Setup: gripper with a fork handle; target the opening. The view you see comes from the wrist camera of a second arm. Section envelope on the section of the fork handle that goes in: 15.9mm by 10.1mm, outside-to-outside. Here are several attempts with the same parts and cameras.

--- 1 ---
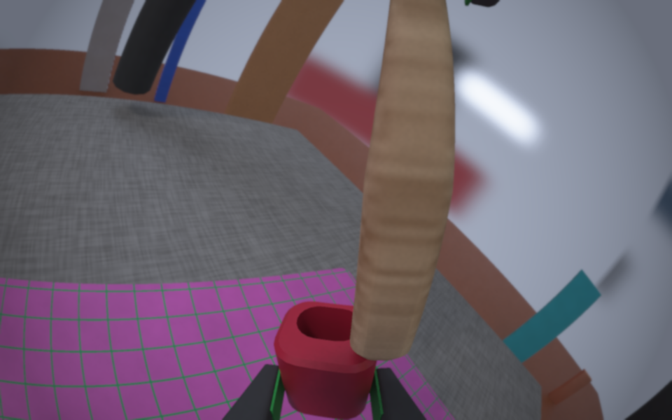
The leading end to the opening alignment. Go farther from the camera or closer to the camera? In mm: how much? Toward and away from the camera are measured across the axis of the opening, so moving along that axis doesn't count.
10.0 mm farther
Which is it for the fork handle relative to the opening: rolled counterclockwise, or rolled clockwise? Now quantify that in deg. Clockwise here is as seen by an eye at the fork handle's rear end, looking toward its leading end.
3° counterclockwise
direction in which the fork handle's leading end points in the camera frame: [-0.03, 0.93, 0.37]

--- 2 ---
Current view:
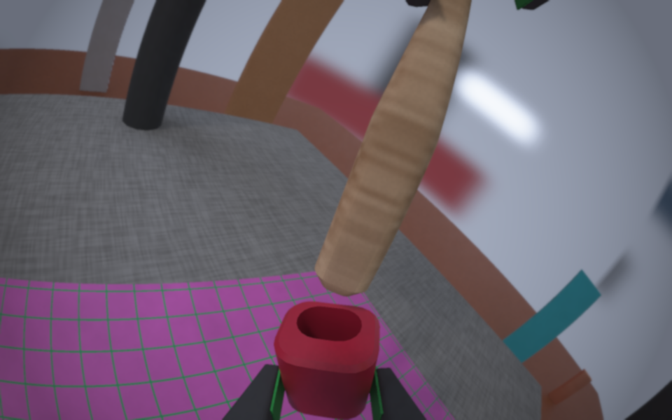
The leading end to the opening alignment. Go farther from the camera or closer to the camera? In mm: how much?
3.6 mm closer
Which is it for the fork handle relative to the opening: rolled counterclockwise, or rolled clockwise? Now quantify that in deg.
4° clockwise
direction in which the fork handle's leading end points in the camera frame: [-0.33, 0.87, 0.36]

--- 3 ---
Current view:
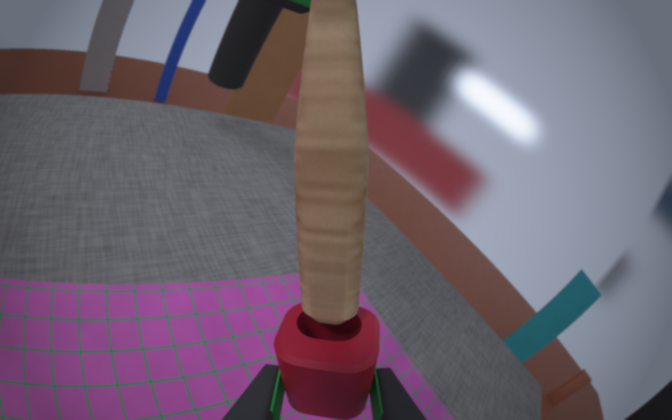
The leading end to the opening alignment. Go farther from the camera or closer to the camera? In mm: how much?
0.1 mm farther
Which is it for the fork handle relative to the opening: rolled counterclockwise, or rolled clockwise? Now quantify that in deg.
0°
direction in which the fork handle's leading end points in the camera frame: [-0.02, 0.93, 0.37]

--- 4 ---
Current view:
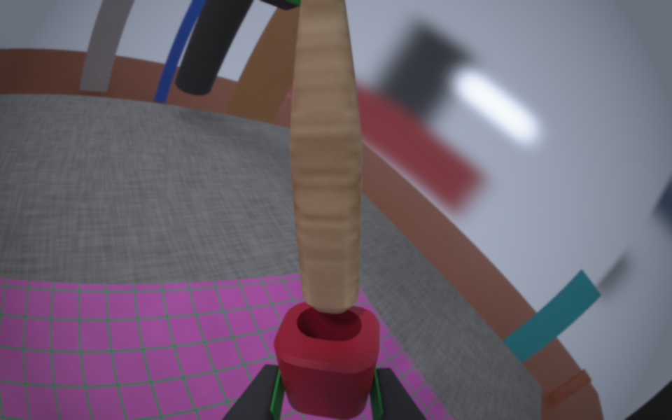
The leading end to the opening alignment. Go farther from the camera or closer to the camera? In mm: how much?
1.9 mm closer
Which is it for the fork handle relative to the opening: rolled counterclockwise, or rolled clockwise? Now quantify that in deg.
1° counterclockwise
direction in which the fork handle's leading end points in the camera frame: [0.02, 0.93, 0.37]

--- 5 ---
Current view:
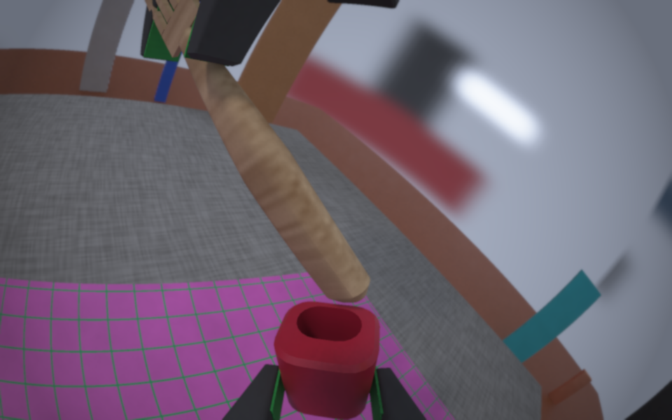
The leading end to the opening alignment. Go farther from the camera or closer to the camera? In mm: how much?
7.2 mm closer
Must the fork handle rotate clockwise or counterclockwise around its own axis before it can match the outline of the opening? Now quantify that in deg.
20° counterclockwise
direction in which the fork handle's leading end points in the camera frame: [0.51, 0.81, 0.28]

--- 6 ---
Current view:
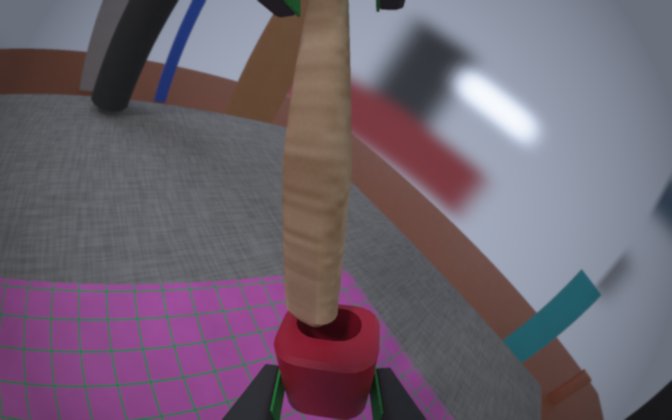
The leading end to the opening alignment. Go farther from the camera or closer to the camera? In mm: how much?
1.5 mm closer
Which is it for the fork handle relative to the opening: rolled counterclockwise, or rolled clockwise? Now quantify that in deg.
20° clockwise
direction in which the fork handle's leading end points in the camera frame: [-0.07, 0.92, 0.38]

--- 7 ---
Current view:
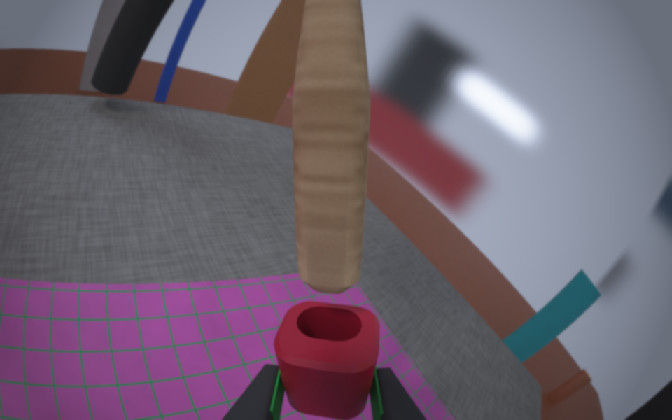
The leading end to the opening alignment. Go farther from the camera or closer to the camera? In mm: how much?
0.0 mm
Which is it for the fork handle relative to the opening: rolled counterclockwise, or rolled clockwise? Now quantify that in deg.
0°
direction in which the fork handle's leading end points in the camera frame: [-0.02, 0.93, 0.37]
